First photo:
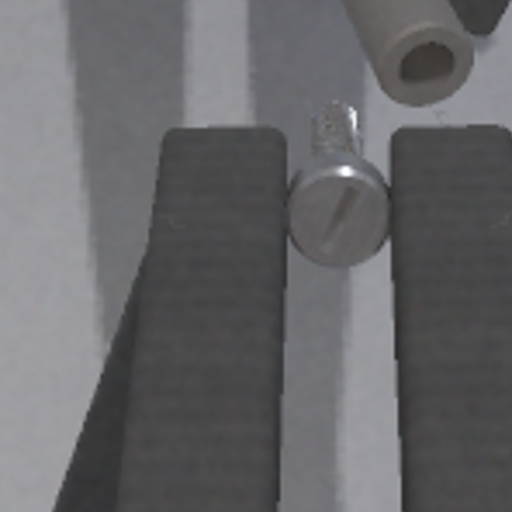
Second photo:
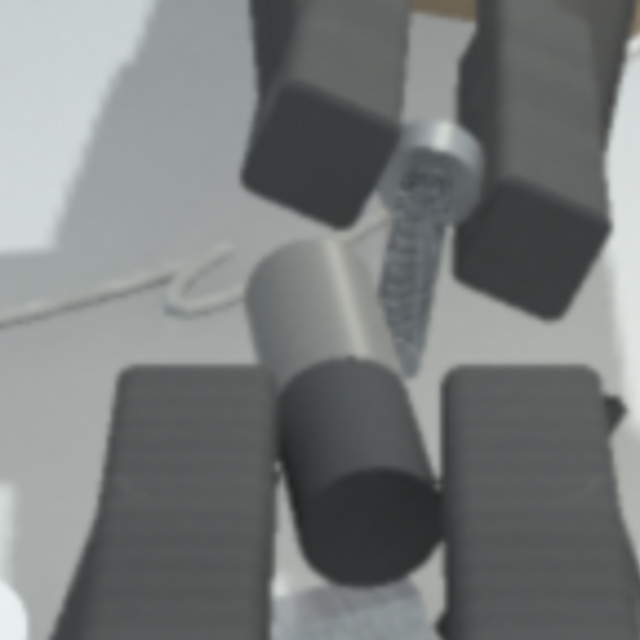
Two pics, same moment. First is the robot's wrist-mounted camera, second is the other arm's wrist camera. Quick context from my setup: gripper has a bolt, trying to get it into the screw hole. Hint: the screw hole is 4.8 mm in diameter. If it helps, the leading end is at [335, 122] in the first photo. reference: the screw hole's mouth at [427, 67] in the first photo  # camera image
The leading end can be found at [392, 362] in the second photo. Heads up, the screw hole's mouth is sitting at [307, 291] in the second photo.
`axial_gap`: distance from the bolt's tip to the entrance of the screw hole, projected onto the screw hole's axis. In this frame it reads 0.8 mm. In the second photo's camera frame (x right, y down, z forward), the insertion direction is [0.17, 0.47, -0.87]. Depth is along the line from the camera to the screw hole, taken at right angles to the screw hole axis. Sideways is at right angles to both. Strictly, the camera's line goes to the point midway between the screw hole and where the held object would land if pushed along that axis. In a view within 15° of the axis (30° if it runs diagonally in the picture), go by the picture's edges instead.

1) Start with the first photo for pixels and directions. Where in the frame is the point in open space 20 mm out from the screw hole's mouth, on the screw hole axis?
[502, 215]
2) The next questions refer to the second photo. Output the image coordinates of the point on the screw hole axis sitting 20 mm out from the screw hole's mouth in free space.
[266, 138]
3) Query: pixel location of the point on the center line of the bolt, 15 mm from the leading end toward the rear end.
[422, 213]
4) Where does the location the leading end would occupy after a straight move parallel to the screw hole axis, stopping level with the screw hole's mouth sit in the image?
[394, 369]
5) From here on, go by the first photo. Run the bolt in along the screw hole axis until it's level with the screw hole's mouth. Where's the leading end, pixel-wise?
[333, 117]
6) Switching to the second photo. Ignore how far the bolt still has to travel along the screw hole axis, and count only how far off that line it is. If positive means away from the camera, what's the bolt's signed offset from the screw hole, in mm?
+8 mm
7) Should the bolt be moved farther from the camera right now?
No
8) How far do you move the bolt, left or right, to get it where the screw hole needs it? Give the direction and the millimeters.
4 mm left
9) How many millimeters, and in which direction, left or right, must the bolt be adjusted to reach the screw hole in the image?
4 mm, left
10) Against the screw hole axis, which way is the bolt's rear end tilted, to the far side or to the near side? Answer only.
near side
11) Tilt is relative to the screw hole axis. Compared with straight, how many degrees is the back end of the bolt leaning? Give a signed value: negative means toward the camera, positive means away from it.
-5.7°
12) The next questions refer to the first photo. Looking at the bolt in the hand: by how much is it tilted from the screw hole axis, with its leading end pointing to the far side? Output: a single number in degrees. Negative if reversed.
20.1
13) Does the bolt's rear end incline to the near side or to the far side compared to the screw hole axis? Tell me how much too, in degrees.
20.1° to the near side
